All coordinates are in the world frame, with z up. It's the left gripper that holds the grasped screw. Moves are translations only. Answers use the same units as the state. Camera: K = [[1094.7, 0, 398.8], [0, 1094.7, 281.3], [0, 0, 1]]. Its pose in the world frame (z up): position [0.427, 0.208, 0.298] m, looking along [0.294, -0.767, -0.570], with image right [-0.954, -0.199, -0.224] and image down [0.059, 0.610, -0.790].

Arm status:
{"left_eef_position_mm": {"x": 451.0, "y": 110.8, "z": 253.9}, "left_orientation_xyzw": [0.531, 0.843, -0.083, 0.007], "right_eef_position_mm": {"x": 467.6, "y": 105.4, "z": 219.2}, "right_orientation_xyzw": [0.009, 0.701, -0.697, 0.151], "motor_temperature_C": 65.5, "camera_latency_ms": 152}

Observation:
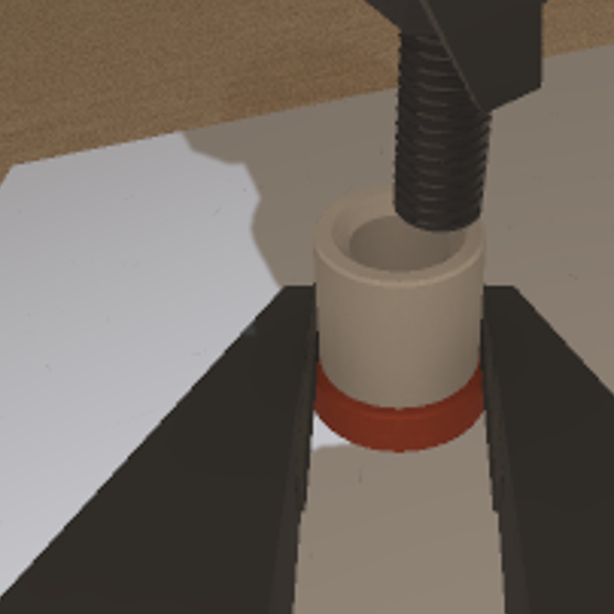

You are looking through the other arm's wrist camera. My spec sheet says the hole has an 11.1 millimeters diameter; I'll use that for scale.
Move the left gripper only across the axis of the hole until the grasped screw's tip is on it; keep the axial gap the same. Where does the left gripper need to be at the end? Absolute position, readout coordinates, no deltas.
{"x": 454.9, "y": 111.9, "z": 254.8}
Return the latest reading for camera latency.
152 ms
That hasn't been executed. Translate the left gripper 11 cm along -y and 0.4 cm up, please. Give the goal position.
{"x": 451.0, "y": 0.8, "z": 257.9}
